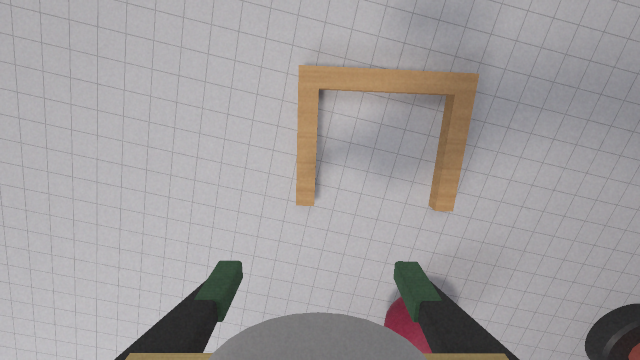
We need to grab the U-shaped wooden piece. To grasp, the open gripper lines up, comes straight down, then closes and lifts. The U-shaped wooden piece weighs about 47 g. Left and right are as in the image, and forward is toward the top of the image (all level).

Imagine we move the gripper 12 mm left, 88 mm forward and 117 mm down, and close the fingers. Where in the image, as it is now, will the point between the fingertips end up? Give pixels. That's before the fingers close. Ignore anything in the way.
[303, 86]

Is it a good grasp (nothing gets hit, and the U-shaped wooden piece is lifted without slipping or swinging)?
No.

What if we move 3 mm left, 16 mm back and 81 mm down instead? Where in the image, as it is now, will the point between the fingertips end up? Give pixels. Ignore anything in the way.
[315, 224]

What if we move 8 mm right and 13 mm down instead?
[334, 254]
